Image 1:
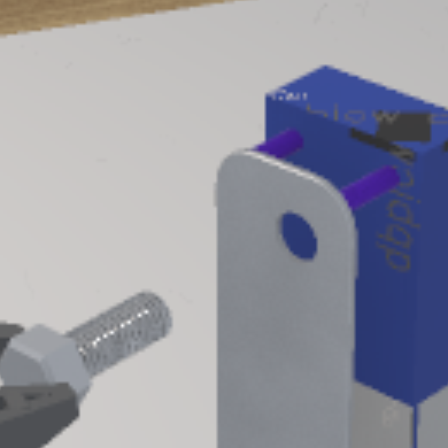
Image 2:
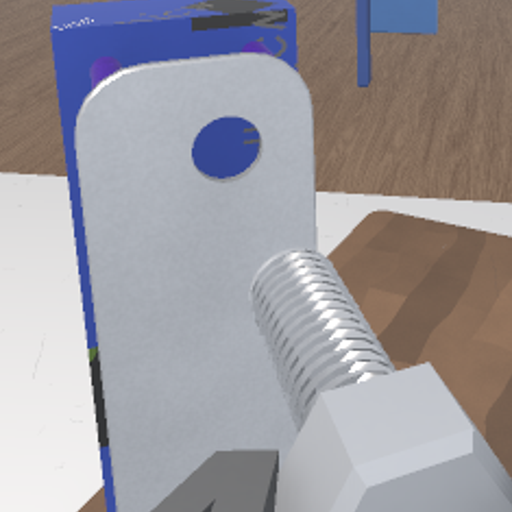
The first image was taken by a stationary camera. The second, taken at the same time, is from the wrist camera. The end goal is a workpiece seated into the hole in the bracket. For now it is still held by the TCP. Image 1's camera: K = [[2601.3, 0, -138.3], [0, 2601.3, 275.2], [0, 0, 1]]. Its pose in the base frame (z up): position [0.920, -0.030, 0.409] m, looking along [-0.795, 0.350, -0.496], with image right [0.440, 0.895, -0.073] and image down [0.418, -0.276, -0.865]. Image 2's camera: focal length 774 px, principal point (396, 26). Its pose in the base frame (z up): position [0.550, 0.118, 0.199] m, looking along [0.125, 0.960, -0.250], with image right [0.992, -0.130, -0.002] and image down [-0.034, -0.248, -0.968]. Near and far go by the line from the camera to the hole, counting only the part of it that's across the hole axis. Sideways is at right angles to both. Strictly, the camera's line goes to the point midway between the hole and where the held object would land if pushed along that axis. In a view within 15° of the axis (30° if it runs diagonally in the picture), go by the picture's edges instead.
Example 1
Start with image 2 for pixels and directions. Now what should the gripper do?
It's lined up and straight, so slide it straight in.
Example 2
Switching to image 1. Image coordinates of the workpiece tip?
(154, 313)
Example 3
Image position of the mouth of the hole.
(295, 238)
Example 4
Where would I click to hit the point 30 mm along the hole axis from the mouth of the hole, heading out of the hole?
(194, 294)
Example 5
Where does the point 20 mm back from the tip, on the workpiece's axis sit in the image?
(81, 353)
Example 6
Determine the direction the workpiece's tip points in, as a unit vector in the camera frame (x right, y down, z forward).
[0.75, -0.38, 0.54]
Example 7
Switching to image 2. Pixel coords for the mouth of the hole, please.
(227, 149)
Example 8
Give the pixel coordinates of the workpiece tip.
(291, 286)
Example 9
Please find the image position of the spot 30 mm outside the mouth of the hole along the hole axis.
(272, 240)
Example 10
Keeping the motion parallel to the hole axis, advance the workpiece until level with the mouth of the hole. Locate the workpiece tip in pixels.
(225, 148)
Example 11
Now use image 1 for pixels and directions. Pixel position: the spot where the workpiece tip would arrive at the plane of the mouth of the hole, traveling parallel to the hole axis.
(294, 236)
